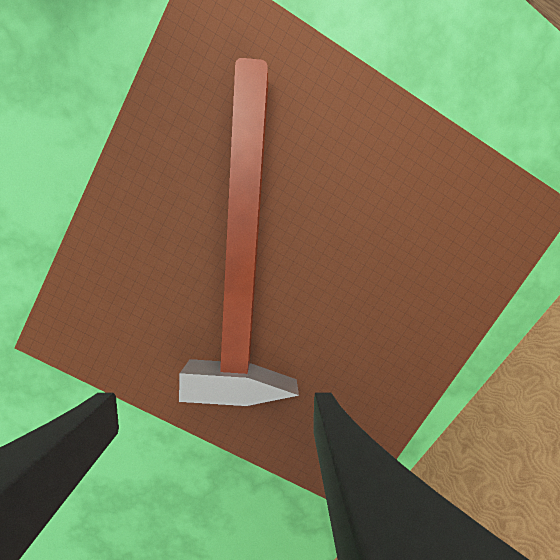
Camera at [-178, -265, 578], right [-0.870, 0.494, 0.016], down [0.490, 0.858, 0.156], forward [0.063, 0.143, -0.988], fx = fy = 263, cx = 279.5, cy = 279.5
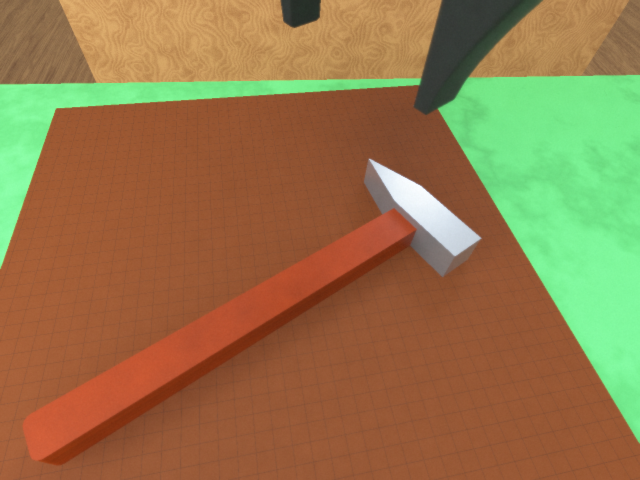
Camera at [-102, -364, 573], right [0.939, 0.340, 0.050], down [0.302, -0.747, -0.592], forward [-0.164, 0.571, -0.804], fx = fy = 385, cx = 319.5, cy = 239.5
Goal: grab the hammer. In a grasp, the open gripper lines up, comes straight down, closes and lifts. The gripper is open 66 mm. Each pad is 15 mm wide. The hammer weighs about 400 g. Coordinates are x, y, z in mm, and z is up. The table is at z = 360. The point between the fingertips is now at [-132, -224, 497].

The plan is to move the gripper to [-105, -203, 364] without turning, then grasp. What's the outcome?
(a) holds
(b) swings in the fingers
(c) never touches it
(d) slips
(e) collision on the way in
a
